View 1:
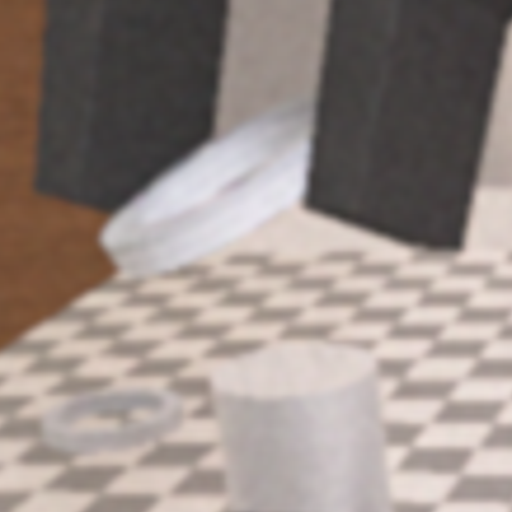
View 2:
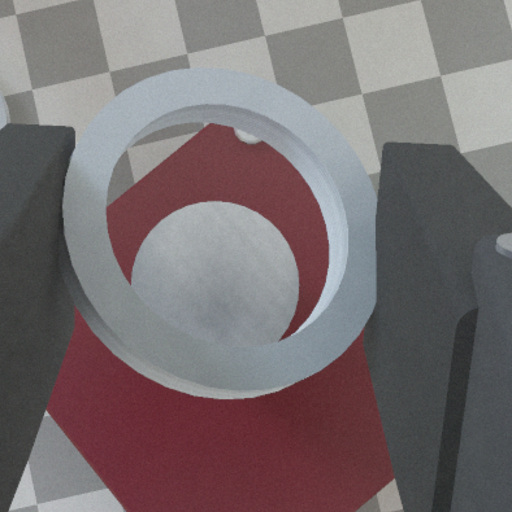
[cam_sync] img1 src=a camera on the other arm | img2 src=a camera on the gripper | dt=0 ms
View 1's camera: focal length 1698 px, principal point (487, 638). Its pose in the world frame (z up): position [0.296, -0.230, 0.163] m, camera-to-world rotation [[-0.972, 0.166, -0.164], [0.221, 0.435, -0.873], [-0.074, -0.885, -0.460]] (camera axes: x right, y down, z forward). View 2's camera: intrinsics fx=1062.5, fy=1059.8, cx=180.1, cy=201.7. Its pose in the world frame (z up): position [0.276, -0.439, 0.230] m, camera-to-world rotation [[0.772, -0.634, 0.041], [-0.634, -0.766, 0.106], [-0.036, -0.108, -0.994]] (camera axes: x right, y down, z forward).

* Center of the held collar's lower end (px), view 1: (247, 196)
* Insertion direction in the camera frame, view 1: [0.07, 0.88, 0.46]
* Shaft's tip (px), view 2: (214, 284)
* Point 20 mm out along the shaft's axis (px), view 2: (214, 278)
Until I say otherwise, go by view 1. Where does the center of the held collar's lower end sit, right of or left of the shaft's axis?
Left
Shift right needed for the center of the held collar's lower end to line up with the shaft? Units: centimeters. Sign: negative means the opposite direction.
0.27
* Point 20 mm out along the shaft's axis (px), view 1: (272, 210)
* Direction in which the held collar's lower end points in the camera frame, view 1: [0.48, 0.74, 0.47]
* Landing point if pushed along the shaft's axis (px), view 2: (216, 249)
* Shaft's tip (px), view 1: (293, 369)
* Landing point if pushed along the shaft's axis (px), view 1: (273, 380)
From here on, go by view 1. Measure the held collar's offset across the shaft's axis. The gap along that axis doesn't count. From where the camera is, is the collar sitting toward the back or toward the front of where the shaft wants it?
front
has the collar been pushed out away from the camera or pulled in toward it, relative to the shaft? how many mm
pulled in toward the camera, 3.5 mm
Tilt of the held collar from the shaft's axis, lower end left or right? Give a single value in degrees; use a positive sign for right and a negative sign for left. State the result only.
25
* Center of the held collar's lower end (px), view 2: (215, 235)
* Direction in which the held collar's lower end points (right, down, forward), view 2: [-0.30, 0.35, 0.89]
